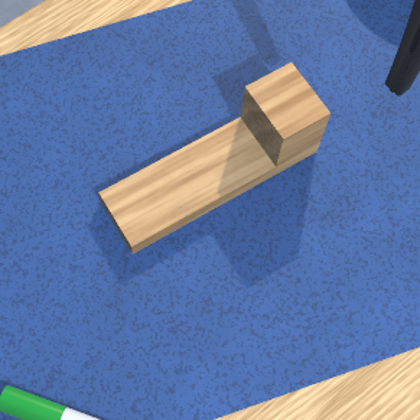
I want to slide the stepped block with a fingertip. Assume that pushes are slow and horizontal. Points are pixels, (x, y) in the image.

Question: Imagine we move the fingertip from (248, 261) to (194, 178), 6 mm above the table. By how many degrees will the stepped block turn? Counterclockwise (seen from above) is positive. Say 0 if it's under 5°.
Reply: -23
